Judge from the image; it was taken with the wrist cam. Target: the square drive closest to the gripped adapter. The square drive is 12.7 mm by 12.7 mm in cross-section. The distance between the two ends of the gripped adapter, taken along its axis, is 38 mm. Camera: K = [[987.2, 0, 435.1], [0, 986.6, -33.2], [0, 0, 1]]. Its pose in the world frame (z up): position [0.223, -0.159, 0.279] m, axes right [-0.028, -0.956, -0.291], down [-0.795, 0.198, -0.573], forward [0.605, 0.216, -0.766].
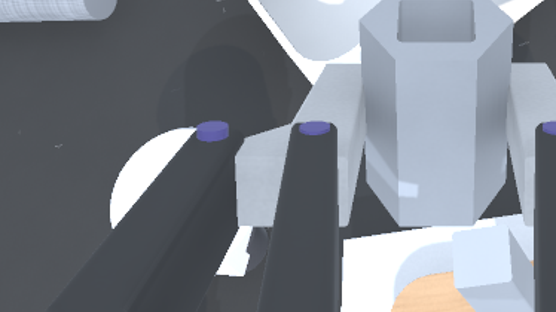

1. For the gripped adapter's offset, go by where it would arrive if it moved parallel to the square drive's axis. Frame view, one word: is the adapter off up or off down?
up
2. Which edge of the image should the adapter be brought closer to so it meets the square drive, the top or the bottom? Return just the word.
bottom
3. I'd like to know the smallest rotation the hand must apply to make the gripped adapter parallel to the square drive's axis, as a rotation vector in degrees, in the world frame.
[-17, -22, 0]
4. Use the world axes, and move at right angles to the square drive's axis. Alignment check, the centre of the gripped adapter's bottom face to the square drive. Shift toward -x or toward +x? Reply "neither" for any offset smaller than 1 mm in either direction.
-x
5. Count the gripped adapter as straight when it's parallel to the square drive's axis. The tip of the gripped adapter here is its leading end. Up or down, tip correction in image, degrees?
Up 22°
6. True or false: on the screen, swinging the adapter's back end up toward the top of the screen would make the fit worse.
True
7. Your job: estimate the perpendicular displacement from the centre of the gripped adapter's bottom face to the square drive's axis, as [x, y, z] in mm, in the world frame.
[-2.3, 0.0, 0.0]
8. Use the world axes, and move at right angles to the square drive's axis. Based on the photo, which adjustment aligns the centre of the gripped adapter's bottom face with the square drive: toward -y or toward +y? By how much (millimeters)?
0.0 mm
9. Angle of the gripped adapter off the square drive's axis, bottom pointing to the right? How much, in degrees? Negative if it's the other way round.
-16
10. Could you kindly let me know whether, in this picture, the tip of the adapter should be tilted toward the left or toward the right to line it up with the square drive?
The tip should be tilted toward the right.
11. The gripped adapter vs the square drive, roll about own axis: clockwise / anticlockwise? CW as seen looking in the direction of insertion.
Anticlockwise
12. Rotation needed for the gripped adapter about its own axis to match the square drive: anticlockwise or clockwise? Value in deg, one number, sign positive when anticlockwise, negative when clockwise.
-2
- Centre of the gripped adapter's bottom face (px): [436, 183]
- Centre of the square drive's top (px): [481, 256]
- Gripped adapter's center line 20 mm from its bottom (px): [436, 100]
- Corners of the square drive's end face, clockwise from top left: [452, 231], [507, 223], [512, 281], [454, 289]
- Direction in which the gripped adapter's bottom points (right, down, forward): [0.00, 0.86, 0.51]
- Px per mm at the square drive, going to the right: 4.5
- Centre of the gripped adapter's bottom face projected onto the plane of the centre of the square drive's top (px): [481, 245]
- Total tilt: 28°
